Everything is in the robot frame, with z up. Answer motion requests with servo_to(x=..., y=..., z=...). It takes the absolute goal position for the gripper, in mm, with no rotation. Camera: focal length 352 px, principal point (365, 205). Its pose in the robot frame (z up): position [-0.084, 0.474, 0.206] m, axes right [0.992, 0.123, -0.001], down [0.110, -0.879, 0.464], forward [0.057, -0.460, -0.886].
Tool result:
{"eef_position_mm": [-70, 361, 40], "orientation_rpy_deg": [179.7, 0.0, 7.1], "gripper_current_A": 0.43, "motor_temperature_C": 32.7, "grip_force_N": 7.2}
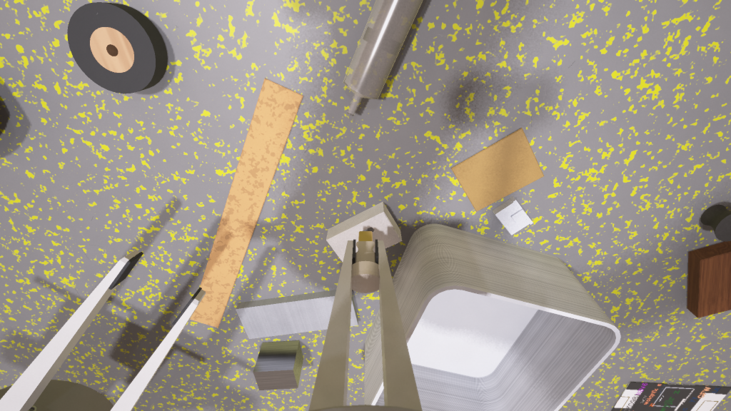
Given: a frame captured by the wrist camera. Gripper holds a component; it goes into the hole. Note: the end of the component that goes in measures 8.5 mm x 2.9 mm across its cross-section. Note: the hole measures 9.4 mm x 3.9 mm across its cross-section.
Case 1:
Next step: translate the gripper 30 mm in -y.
servo_to(x=-70, y=331, z=40)
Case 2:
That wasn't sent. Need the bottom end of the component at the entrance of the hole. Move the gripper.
servo_to(x=-69, y=357, z=32)
